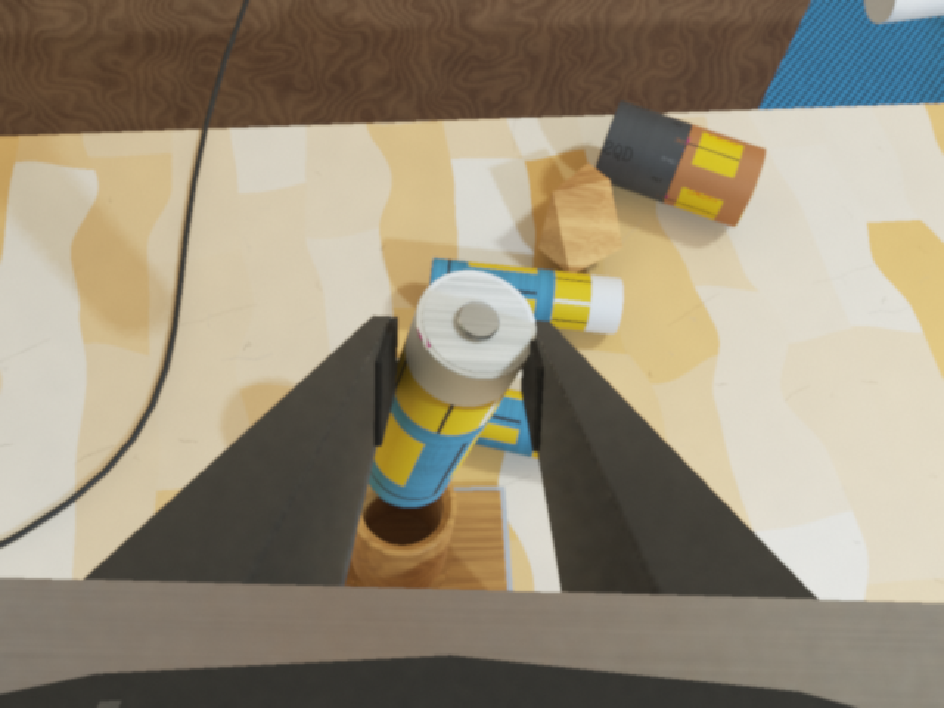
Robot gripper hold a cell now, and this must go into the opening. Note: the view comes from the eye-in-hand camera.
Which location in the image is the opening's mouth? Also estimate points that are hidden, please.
[402, 502]

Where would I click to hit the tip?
[407, 465]

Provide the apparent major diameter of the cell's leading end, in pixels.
89 px

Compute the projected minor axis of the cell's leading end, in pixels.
83 px

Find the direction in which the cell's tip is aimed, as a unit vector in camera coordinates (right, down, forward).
[-0.23, 0.45, 0.86]

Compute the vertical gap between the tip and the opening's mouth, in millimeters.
42.7 mm

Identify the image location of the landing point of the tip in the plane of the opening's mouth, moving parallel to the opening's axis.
[401, 528]

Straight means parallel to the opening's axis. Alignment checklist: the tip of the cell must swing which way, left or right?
right

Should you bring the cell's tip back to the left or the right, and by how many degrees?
The right, 8°

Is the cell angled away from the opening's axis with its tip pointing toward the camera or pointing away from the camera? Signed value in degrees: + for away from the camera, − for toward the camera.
+3

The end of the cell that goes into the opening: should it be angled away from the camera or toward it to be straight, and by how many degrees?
Toward the camera, 3°

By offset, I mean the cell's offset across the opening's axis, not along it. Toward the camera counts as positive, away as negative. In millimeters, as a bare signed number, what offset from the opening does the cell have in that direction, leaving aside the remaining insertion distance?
7.5
